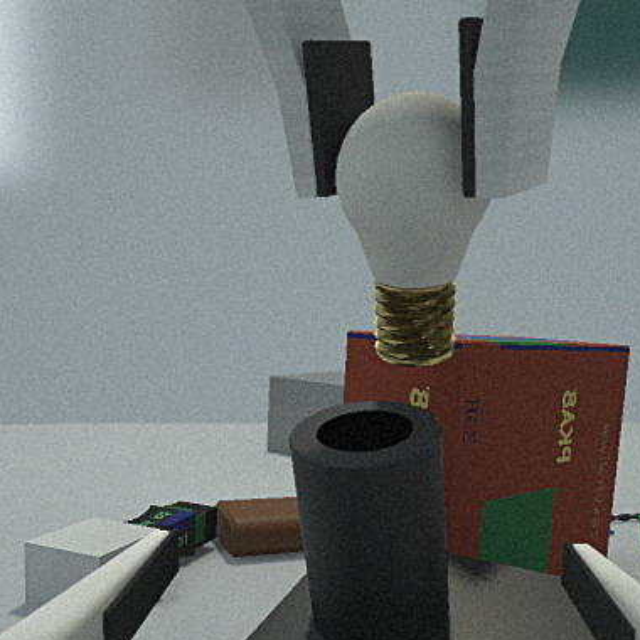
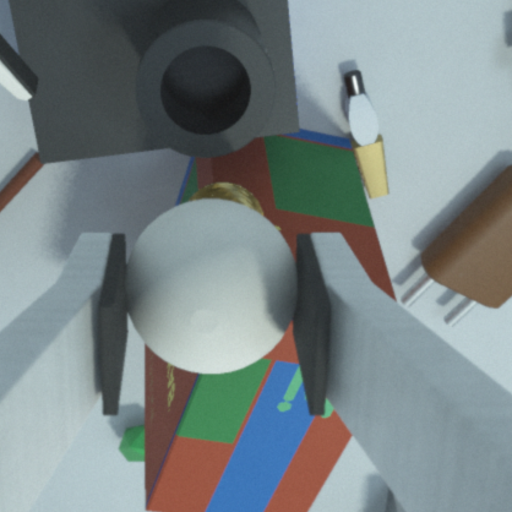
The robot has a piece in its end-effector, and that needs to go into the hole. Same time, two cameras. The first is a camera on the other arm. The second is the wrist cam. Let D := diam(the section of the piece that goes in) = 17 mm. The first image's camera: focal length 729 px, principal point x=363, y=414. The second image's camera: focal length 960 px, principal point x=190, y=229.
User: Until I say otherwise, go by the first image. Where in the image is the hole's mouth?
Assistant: x=364, y=429
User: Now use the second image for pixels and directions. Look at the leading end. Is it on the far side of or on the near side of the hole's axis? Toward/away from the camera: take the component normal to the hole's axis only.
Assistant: far side
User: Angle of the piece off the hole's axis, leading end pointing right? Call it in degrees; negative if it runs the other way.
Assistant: +5
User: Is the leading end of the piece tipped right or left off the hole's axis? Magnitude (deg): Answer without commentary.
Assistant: 5 degrees right
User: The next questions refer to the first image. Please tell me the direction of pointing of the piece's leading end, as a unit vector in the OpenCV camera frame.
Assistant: [0.04, 0.87, 0.49]
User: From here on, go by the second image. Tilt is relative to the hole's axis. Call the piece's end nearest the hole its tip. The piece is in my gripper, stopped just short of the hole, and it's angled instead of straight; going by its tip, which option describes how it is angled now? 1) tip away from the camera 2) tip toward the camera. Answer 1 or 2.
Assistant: 1
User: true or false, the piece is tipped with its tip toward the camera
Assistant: false
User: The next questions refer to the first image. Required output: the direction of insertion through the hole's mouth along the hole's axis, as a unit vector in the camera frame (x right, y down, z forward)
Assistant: [0.08, 0.91, 0.40]
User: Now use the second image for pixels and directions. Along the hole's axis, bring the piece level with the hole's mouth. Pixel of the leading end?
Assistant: x=222, y=208
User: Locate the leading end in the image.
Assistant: x=223, y=219
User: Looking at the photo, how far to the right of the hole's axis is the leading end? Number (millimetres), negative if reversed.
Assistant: +2
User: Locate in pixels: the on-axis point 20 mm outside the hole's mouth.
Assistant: x=207, y=117
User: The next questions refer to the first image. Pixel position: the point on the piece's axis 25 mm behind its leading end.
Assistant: x=414, y=234
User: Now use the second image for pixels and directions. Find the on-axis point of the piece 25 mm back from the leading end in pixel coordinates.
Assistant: x=215, y=263
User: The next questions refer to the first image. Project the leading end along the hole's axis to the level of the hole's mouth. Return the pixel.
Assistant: x=416, y=381
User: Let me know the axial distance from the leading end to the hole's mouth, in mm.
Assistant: 7
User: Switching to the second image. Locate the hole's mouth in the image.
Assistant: x=205, y=91
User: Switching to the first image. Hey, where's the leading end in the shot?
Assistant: x=415, y=351
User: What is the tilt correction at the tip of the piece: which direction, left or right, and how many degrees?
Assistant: Right, 3°
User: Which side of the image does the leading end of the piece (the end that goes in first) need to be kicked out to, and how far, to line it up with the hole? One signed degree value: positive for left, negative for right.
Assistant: -3°
